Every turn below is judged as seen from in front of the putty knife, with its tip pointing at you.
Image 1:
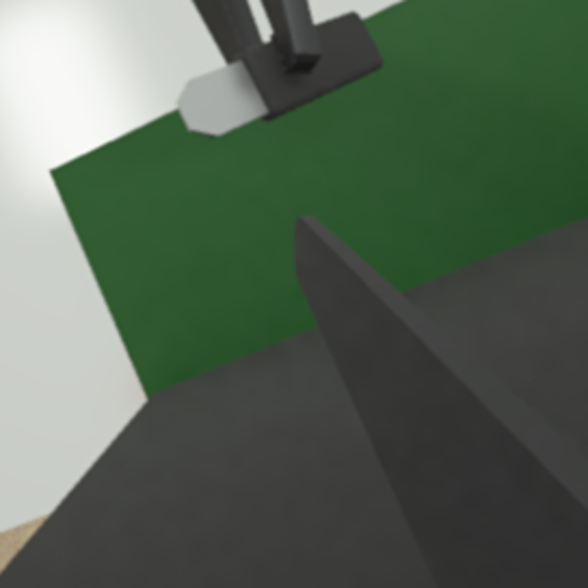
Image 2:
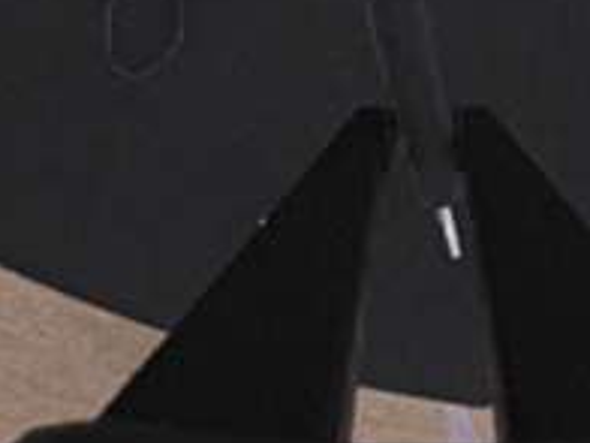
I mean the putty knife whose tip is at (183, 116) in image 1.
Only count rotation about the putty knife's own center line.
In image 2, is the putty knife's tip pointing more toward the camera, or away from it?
away
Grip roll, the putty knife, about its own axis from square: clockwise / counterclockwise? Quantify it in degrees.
16° clockwise
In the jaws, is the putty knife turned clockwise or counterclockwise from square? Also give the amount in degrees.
16° clockwise
